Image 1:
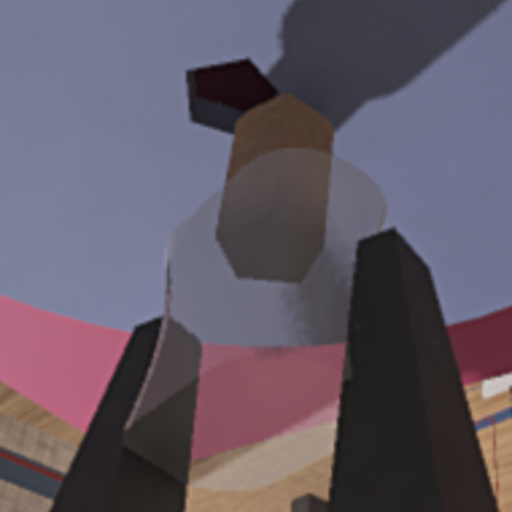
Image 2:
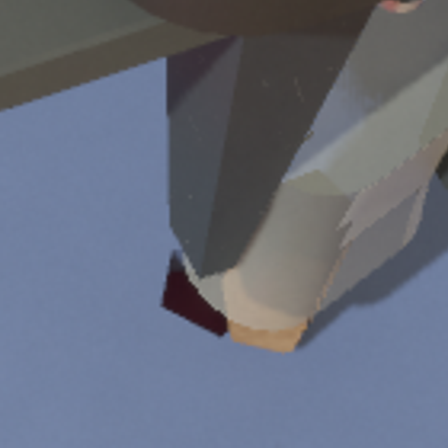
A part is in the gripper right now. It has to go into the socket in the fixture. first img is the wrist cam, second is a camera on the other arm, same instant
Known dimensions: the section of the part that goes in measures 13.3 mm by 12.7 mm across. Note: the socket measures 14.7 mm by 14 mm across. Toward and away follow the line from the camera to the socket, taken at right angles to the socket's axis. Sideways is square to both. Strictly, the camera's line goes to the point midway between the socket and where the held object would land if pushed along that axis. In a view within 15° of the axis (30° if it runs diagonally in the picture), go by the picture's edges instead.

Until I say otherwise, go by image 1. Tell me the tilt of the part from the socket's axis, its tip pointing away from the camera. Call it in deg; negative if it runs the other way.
0
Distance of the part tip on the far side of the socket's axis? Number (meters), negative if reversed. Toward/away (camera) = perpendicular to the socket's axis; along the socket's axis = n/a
+0.0022
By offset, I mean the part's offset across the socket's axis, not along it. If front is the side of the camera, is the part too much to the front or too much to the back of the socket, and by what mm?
Too much to the back, 2.2 mm.
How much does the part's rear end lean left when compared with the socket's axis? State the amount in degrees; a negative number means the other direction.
0
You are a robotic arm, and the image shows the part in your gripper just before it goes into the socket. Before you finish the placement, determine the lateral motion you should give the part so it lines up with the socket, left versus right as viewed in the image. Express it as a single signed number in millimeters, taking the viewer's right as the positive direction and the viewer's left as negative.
-7.8 mm
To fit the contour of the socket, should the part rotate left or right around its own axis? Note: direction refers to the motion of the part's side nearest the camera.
right
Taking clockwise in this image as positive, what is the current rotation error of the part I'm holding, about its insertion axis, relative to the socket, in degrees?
-17°
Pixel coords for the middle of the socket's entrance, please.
[233, 100]
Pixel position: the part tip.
[286, 123]
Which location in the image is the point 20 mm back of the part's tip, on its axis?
[272, 231]
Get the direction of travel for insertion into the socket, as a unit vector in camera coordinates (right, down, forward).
[0.07, -0.78, 0.63]
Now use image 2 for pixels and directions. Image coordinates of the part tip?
[263, 318]
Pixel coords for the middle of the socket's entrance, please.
[212, 287]
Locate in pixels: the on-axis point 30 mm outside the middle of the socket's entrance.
[265, 151]
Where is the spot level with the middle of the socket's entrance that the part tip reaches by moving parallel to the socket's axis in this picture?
[263, 320]
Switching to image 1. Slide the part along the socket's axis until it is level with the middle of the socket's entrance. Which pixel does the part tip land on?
[287, 121]
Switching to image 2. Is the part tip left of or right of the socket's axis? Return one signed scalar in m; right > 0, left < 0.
+0.0079
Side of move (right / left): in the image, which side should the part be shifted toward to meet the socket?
Left
